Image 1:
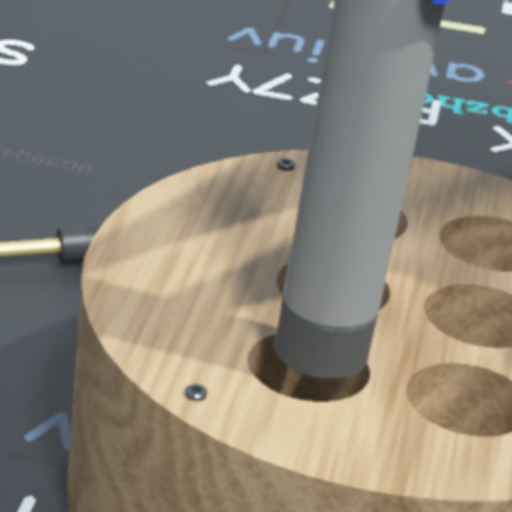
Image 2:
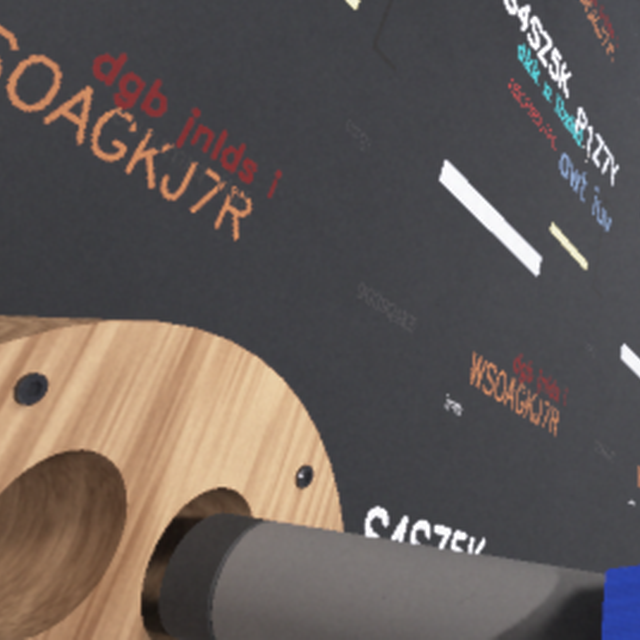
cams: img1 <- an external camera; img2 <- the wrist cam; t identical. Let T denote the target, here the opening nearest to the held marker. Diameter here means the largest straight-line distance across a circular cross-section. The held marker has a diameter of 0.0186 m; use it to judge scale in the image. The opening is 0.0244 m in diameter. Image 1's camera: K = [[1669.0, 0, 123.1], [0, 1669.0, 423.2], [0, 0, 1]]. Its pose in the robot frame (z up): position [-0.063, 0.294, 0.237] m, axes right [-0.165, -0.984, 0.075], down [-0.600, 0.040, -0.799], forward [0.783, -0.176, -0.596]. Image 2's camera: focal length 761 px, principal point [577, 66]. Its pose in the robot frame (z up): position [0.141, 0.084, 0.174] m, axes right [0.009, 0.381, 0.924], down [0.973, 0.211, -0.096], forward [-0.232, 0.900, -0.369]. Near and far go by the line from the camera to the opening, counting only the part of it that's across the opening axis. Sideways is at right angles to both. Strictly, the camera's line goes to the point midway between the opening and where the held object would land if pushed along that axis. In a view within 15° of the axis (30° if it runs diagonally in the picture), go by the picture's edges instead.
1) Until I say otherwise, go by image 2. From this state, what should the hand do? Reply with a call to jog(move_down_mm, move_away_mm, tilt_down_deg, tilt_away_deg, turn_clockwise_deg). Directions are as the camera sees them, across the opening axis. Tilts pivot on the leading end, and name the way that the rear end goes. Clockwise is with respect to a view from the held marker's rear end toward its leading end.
jog(-1.2, 1.7, 0, 1, 0)
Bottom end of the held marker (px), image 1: [320, 354]
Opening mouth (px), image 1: [309, 365]
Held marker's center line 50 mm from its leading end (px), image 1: [365, 124]
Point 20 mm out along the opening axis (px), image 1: [323, 279]
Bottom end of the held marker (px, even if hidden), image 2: [202, 573]
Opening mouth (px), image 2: [202, 564]
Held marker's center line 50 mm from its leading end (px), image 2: [445, 623]
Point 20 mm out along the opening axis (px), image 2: [289, 581]
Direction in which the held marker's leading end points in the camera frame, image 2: [-0.92, 0.10, 0.38]
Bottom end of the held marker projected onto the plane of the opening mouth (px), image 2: [192, 571]
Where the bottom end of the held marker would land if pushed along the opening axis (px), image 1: [318, 364]
